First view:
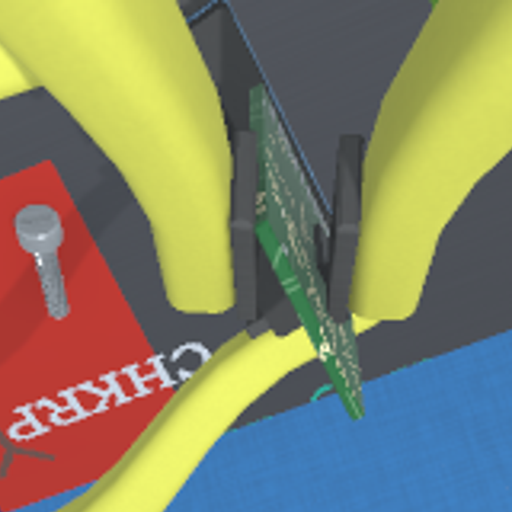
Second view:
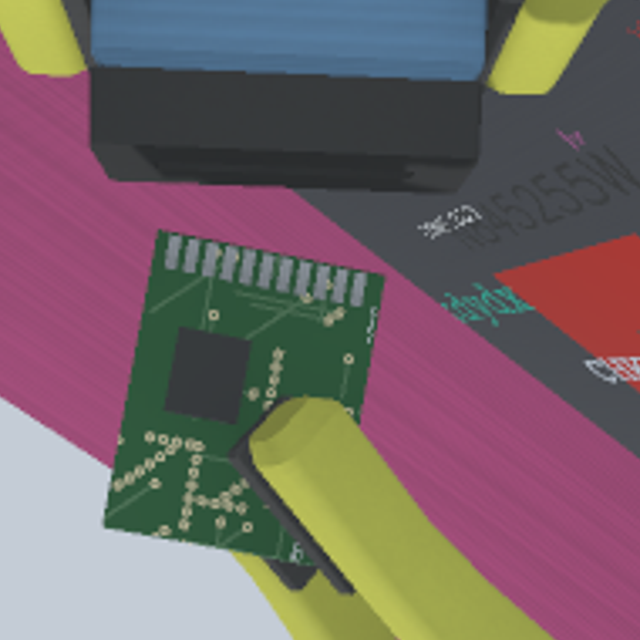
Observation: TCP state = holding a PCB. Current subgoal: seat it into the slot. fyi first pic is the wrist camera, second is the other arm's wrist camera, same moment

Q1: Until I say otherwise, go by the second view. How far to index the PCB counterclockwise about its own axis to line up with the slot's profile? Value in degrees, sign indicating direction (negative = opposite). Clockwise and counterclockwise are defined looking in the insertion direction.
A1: +3

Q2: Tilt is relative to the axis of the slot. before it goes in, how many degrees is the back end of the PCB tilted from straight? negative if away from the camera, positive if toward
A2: +8°

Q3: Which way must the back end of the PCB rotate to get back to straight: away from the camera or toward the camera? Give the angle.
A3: Away from the camera, 8°

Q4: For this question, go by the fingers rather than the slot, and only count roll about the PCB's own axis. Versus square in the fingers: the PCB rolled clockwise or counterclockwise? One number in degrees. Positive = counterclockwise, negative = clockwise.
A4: +28

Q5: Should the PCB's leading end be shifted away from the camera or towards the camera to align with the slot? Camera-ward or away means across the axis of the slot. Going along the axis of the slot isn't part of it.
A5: towards

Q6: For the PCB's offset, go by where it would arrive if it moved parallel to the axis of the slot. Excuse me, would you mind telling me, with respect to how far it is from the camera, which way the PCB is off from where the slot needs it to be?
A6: Too far from the camera

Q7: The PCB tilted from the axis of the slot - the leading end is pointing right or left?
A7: right

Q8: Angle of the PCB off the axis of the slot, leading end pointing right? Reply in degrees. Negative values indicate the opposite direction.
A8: +8

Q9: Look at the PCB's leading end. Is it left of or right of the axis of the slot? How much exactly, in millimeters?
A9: left, 1 mm
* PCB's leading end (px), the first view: (301, 185)
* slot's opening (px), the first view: (254, 190)
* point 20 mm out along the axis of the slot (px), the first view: (264, 236)
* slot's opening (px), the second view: (283, 170)
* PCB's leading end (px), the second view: (272, 253)
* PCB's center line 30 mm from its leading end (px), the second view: (221, 529)
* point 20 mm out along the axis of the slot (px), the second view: (276, 371)
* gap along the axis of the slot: 7 mm
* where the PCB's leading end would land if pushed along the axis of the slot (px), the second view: (274, 184)
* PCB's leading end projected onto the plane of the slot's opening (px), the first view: (296, 171)

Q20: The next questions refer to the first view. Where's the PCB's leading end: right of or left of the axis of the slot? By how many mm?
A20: right, 5 mm
